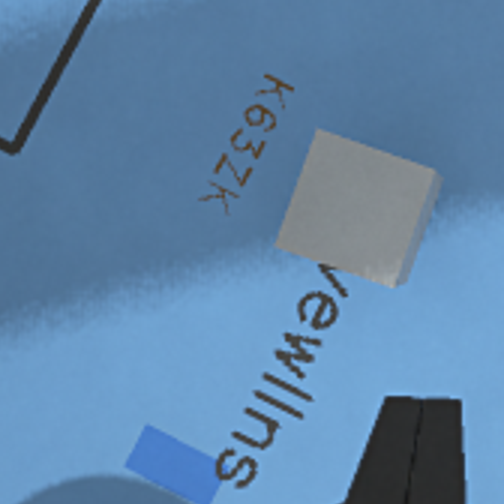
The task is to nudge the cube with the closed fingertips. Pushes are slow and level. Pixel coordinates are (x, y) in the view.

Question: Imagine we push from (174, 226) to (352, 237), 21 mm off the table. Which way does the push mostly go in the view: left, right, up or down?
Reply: right

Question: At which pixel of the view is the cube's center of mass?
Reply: (365, 210)

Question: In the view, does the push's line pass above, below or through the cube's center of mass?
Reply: Below it

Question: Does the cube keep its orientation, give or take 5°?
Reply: No.
